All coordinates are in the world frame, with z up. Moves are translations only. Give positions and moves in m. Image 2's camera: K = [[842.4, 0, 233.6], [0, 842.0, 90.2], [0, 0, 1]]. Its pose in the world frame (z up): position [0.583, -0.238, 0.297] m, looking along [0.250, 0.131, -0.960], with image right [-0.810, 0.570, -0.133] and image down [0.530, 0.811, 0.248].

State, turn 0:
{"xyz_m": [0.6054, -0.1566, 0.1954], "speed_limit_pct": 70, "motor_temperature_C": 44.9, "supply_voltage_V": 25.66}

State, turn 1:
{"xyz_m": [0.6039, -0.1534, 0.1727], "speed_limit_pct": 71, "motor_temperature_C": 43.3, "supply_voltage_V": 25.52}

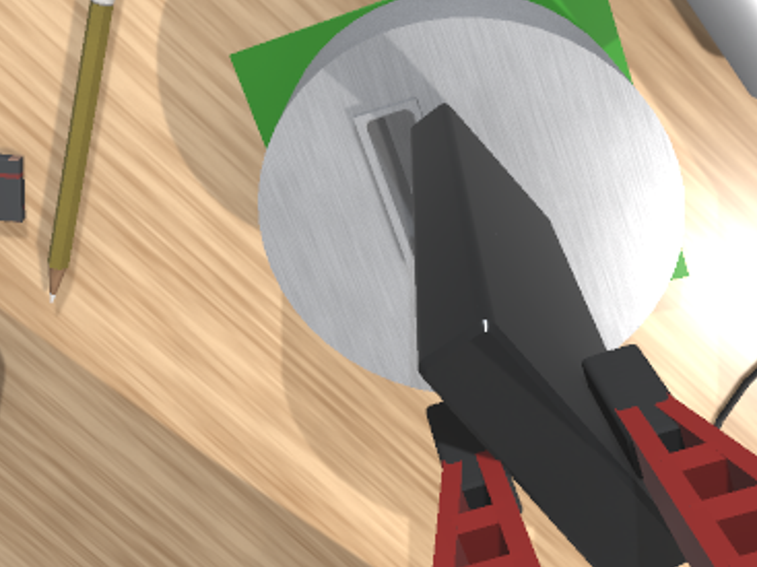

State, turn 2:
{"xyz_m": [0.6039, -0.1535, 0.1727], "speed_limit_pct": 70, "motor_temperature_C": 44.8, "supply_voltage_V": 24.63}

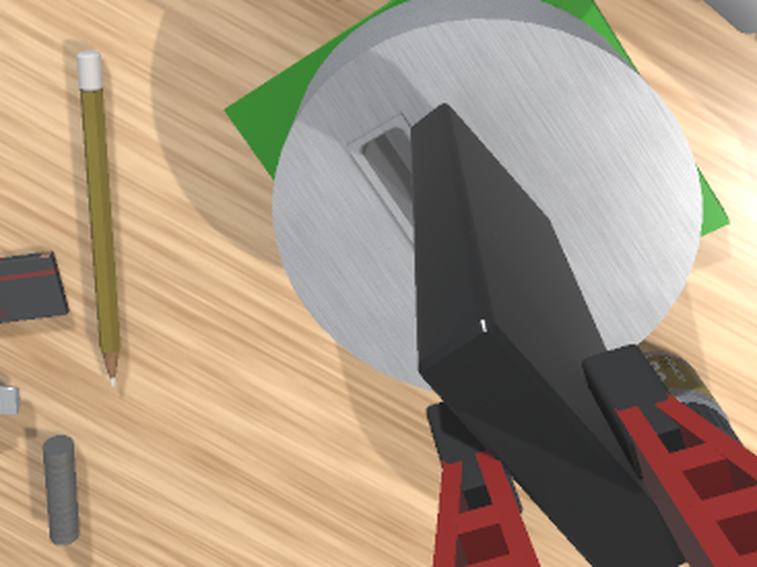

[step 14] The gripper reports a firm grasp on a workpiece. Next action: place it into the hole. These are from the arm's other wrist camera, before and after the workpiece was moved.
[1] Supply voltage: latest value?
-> 24.63 V

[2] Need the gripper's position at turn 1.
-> [0.6039, -0.1534, 0.1727]

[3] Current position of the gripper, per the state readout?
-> [0.6039, -0.1535, 0.1727]

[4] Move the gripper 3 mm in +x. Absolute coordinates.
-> [0.6069, -0.1535, 0.1727]
